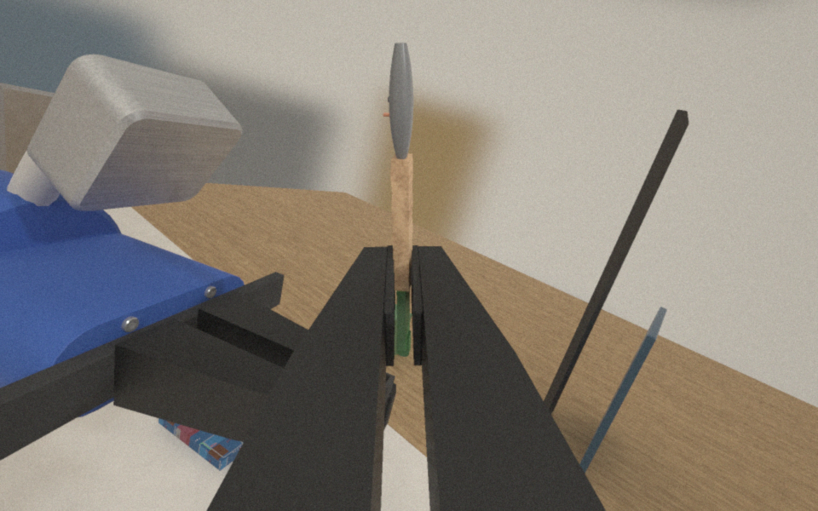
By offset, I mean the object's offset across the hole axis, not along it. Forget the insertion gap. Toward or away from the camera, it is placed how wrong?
Too much toward the camera

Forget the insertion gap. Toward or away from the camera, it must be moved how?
Away from the camera

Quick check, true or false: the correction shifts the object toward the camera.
False

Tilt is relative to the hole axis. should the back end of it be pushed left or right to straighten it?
right

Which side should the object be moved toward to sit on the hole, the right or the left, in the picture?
left

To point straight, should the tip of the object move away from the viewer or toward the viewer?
toward
